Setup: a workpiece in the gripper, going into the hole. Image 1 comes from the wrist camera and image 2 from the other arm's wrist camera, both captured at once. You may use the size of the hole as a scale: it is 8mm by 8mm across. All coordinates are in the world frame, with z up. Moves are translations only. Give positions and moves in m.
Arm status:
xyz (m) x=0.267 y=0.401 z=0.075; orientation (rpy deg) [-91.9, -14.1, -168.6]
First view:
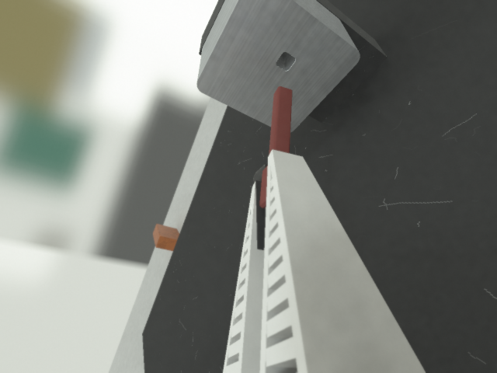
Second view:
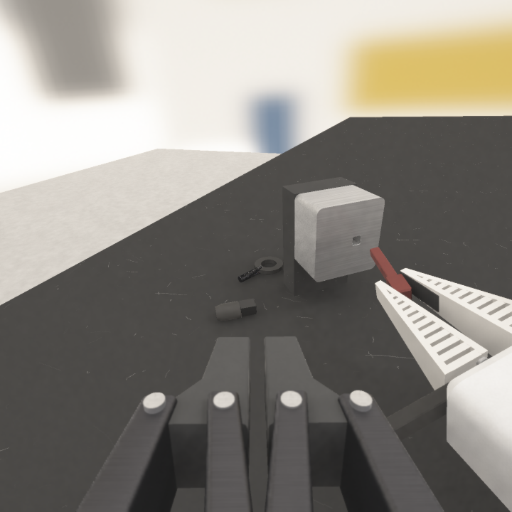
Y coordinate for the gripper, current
0.401
